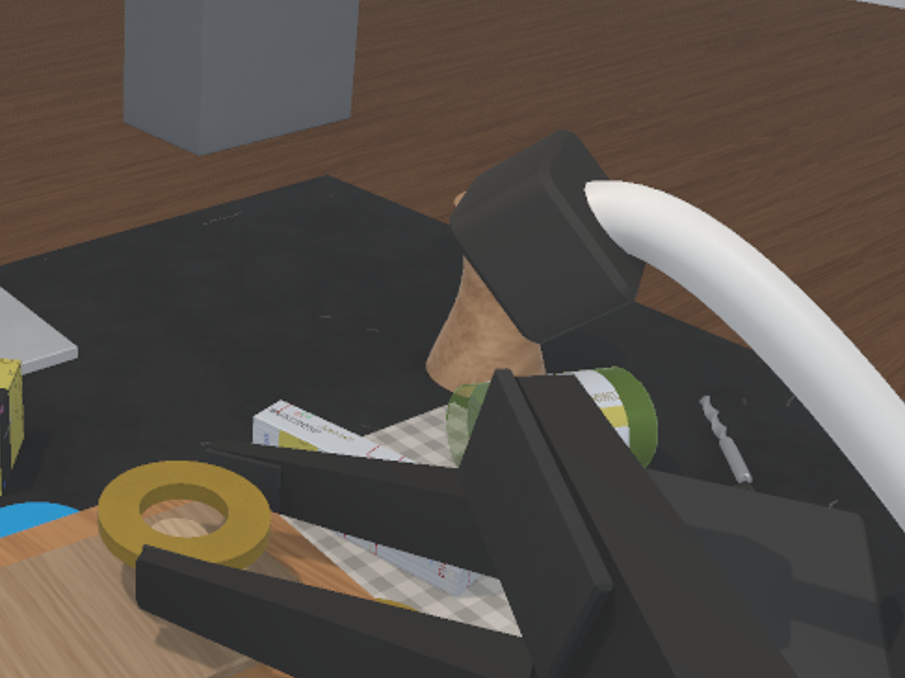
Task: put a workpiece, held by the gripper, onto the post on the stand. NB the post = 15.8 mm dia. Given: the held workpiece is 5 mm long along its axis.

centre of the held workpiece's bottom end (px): (183, 525)
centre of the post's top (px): (178, 536)
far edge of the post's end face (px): (178, 518)
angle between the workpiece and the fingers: 90 deg
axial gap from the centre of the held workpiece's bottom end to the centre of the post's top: 1.5 mm
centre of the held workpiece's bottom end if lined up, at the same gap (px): (178, 531)
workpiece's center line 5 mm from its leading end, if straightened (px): (183, 509)
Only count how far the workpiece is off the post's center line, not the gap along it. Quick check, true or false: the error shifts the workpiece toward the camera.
False
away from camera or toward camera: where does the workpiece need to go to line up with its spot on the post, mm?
toward camera, 2.6 mm
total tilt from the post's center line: 0 deg
